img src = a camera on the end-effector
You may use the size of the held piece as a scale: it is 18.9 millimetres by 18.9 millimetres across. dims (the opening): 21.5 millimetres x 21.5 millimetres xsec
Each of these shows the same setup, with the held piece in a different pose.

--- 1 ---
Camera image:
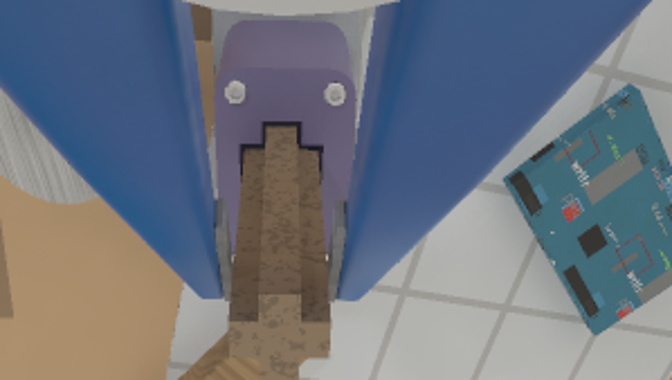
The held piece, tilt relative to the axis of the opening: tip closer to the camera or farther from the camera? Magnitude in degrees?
0.0°
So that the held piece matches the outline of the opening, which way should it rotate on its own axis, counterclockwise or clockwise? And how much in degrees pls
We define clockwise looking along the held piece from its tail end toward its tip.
0.0°
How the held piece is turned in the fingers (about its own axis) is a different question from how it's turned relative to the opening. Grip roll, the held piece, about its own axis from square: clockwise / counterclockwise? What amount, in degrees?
0.0°
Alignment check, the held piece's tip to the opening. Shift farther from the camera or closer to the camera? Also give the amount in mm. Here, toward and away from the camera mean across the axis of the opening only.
0.0 mm
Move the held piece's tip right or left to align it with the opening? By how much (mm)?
0.0 mm
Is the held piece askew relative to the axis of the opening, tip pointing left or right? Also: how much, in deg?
0.0°

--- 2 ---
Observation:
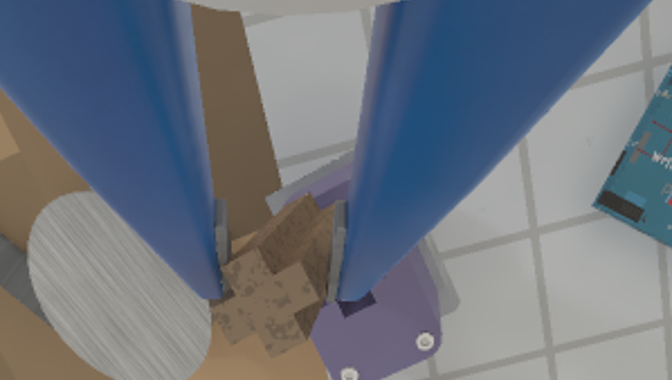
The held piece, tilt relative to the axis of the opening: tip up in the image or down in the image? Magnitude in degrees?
2.3° down
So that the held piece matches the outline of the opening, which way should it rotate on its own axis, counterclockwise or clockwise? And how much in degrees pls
1.2° clockwise
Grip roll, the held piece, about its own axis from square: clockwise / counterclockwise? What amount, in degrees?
29.6° counterclockwise
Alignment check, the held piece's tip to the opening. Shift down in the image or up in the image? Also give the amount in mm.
14.2 mm down
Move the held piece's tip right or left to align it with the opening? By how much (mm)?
7.9 mm right
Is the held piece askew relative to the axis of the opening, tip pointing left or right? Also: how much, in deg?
0.4° right

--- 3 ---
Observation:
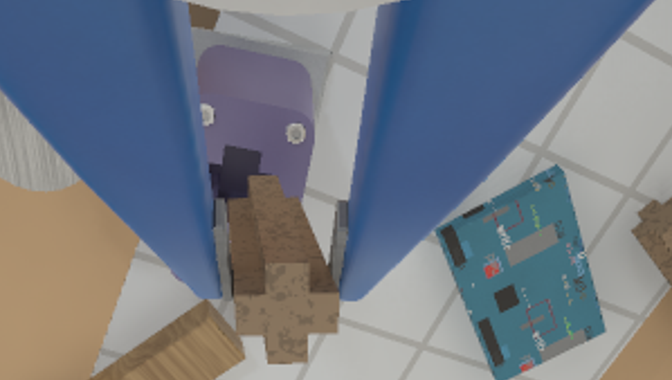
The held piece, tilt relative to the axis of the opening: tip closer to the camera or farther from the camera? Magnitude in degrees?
11.7° farther
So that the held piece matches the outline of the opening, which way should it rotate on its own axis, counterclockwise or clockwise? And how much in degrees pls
11.0° clockwise
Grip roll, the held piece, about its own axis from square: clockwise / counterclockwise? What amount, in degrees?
1.3° counterclockwise
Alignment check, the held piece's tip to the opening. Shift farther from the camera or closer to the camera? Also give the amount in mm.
0.6 mm closer
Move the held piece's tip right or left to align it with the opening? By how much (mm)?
7.6 mm left
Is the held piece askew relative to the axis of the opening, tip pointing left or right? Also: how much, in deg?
3.0° left

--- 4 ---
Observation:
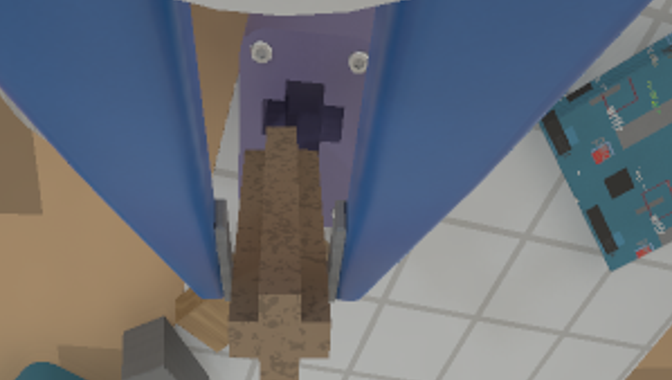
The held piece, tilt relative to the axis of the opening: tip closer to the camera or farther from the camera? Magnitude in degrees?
13.6° farther
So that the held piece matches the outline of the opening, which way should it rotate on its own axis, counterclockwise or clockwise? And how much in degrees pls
2.8° clockwise
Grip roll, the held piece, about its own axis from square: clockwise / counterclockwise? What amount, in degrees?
0.0°
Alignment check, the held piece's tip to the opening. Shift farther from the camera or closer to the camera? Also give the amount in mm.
4.6 mm closer
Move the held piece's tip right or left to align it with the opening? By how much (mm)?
3.6 mm right
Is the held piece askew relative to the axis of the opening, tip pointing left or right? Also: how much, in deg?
3.5° left

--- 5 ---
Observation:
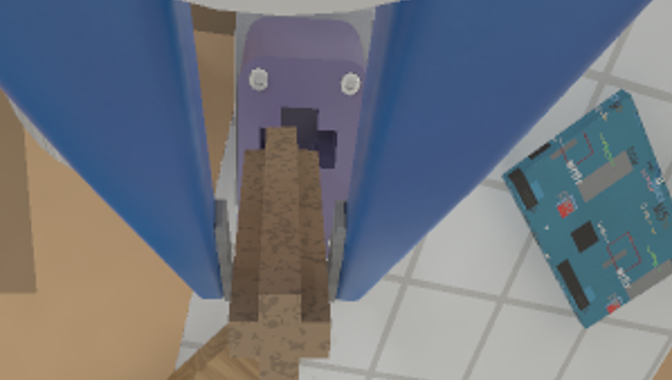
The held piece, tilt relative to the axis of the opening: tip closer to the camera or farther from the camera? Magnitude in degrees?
1.1° closer
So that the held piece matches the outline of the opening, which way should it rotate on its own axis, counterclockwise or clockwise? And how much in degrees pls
1.5° clockwise
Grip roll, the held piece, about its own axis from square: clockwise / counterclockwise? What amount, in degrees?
0.0°
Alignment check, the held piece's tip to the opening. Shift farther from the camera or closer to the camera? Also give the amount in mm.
2.8 mm farther
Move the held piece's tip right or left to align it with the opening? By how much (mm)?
4.5 mm right
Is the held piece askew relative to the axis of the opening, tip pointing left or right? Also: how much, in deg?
0.4° left

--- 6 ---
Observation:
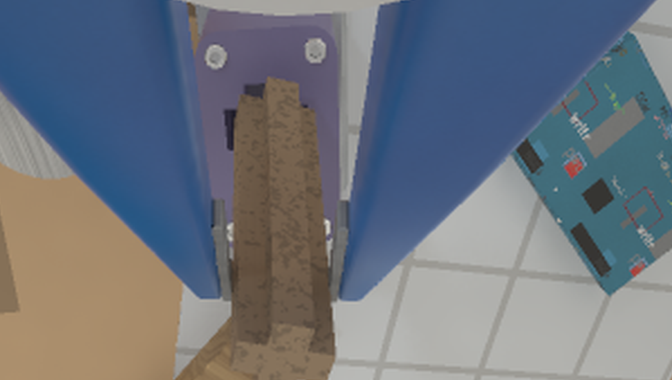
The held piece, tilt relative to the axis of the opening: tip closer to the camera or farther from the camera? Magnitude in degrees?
12.6° closer
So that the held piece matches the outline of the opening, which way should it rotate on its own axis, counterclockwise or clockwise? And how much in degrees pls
16.1° counterclockwise
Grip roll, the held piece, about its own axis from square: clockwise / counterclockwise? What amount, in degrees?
12.1° clockwise
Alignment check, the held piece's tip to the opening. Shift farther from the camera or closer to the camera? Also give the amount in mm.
5.0 mm farther
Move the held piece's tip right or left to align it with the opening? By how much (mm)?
1.7 mm left
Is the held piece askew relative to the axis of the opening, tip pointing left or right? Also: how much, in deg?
2.3° left

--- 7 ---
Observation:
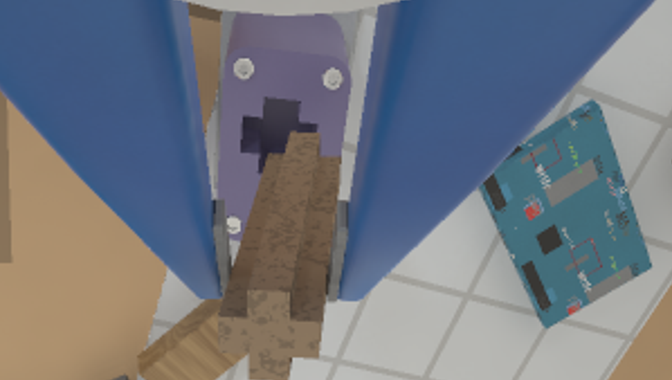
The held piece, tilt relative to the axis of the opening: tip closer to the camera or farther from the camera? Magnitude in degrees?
1.3° farther
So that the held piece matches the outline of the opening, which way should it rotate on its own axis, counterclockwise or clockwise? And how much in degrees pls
5.3° clockwise
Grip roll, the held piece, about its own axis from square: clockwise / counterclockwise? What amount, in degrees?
0.1° clockwise
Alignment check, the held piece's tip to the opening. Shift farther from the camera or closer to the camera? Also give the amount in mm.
2.0 mm farther
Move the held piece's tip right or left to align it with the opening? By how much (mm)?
7.0 mm left
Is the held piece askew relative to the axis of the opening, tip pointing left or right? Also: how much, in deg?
5.3° right

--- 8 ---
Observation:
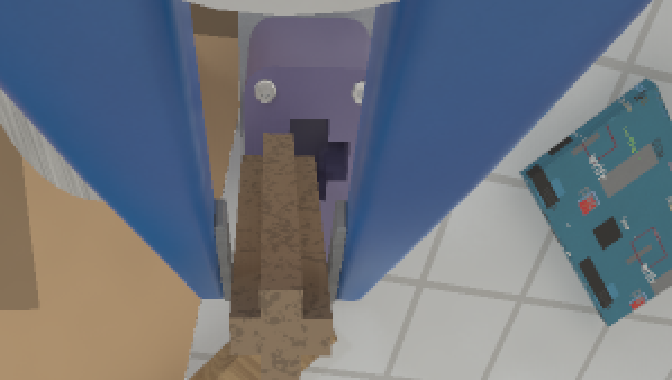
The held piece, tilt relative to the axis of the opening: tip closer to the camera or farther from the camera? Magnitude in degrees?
2.5° farther
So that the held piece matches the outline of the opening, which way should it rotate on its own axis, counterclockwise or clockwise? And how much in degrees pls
0.0°
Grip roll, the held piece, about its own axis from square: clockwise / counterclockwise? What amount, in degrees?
0.0°
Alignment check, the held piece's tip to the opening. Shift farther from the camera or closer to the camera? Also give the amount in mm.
0.1 mm closer
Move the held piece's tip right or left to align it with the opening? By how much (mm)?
8.0 mm right
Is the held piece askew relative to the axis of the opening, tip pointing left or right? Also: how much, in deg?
0.8° left
